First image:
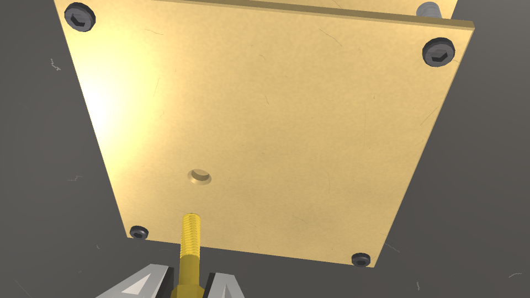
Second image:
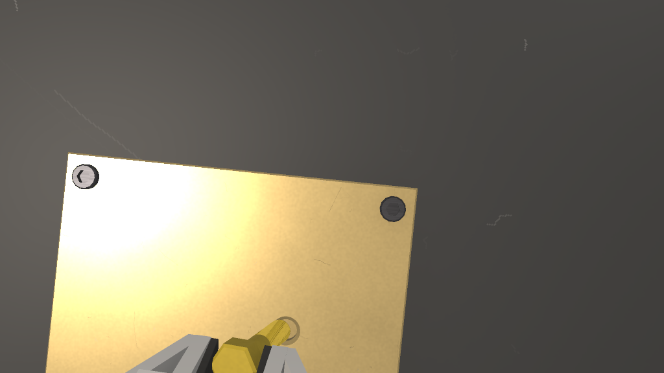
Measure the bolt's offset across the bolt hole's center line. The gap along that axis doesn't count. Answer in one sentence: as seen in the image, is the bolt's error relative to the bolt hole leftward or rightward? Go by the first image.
Its error is rightward.
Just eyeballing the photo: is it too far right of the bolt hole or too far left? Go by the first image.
It's too far right.
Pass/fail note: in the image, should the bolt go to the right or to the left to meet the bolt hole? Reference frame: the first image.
To the left
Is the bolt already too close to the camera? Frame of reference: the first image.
No
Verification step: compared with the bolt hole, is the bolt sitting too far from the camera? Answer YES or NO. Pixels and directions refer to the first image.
YES
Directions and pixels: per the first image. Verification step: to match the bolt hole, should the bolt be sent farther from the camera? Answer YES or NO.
NO
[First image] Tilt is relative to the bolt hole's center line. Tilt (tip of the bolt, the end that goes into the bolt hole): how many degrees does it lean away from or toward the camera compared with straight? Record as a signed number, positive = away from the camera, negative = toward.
4.4°
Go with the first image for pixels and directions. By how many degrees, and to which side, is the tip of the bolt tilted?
10.3° to the left
